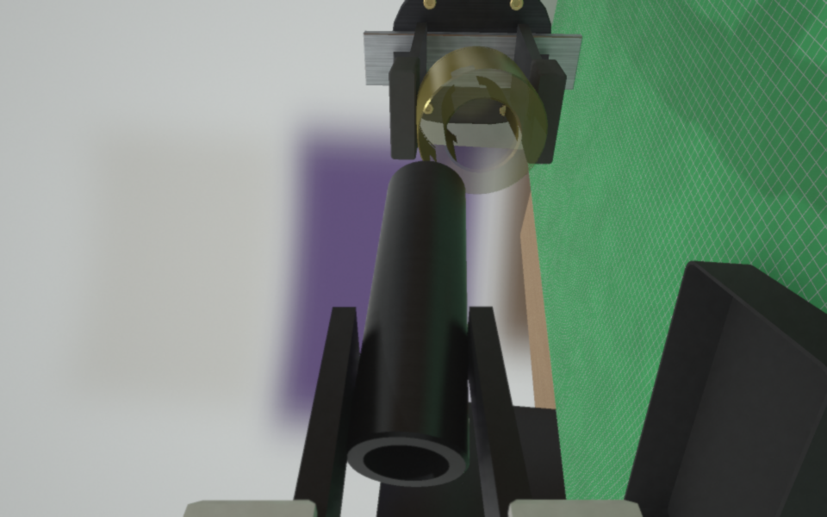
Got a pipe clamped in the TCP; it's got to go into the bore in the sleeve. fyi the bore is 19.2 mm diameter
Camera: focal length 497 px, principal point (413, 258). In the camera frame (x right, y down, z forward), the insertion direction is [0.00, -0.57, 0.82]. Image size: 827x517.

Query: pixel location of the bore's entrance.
(482, 136)

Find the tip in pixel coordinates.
(426, 193)

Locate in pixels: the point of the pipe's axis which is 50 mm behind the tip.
(413, 372)

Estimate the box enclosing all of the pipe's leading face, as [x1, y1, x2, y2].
[387, 160, 465, 222]

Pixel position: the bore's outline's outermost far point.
(486, 169)

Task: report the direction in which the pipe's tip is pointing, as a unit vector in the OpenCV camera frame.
[0.07, -0.71, 0.70]

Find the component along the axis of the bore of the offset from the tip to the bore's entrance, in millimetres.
16.3 mm

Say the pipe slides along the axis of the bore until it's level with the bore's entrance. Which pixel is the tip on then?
(425, 165)

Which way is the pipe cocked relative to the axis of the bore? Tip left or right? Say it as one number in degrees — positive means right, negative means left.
+6

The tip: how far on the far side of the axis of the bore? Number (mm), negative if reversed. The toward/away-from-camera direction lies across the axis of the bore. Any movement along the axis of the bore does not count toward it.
+5.0

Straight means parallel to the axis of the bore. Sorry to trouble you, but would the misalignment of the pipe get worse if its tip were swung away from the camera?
No

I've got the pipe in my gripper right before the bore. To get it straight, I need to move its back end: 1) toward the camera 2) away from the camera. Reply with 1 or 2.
1
